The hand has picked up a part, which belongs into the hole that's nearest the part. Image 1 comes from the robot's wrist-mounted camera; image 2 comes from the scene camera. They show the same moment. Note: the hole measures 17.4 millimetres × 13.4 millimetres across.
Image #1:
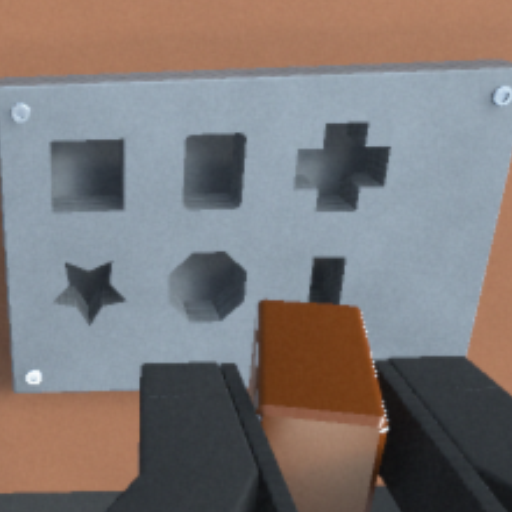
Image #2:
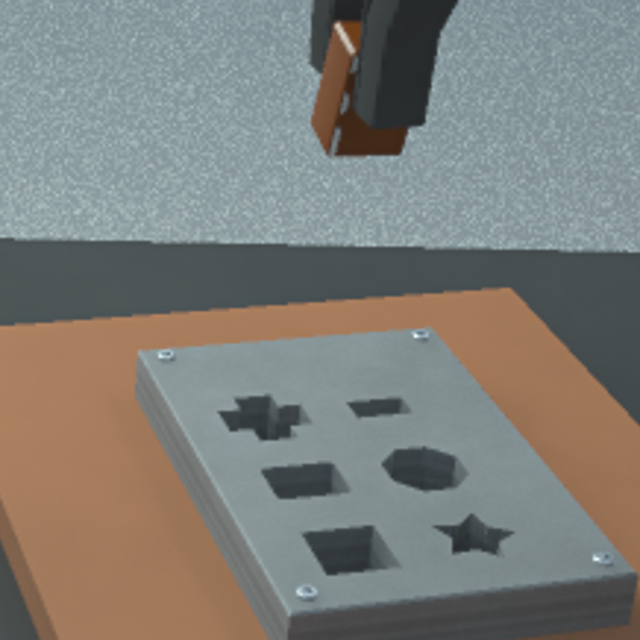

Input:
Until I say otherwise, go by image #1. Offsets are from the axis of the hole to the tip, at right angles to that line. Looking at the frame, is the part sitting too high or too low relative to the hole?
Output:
Too low
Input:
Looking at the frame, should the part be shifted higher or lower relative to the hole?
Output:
Higher
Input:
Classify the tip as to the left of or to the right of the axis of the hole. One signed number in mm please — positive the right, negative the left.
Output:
-3.7
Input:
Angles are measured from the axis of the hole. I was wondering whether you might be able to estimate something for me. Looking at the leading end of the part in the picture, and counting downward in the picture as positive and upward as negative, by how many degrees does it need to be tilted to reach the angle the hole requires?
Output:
+3°
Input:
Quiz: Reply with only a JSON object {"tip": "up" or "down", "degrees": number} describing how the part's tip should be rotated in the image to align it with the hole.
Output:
{"tip": "down", "degrees": 3}
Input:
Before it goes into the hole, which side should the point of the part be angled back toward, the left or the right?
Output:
It should be angled back toward the left.
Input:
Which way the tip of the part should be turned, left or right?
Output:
It should be turned to the left.
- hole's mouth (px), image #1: (213, 172)
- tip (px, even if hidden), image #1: (301, 356)
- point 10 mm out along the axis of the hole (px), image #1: (222, 185)
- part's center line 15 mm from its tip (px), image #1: (307, 425)
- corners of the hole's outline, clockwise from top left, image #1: (185, 134), (246, 132), (241, 208), (182, 210)
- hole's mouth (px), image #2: (306, 480)
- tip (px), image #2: (355, 140)
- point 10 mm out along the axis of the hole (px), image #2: (310, 441)
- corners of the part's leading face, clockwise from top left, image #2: (312, 125), (380, 124), (398, 155), (329, 157)
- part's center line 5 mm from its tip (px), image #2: (360, 119)
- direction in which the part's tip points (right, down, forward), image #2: [-0.16, 0.74, 0.65]
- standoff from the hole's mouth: 82.0 mm
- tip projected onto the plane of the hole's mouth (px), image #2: (316, 488)
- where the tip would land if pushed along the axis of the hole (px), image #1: (196, 178)
